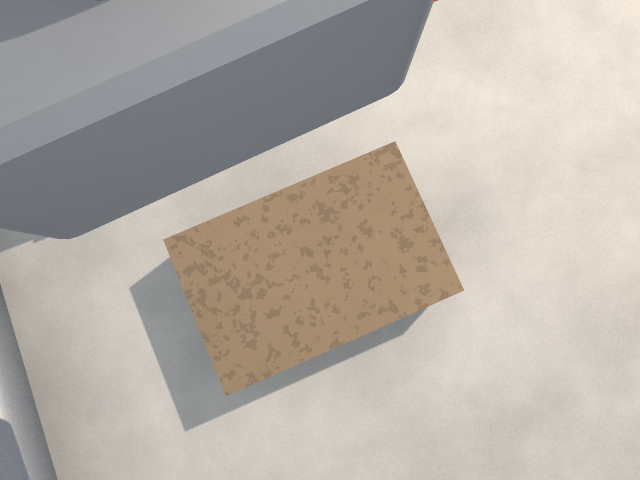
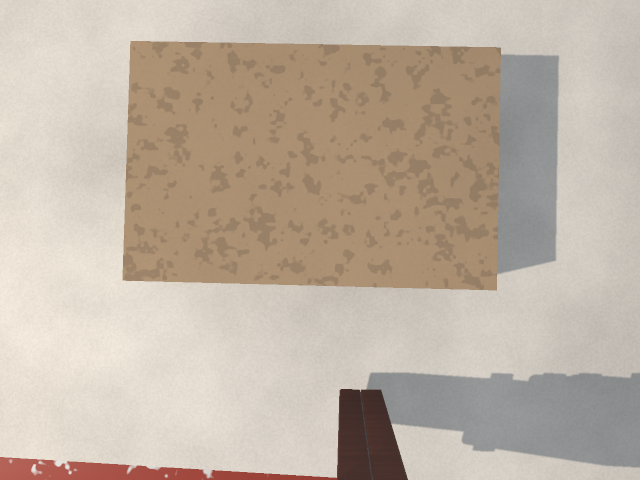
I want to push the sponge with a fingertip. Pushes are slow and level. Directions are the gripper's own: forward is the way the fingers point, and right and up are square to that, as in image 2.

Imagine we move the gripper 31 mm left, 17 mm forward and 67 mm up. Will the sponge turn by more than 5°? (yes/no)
yes

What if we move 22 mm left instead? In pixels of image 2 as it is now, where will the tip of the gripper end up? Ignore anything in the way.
(287, 411)

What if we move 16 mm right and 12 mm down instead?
(410, 444)
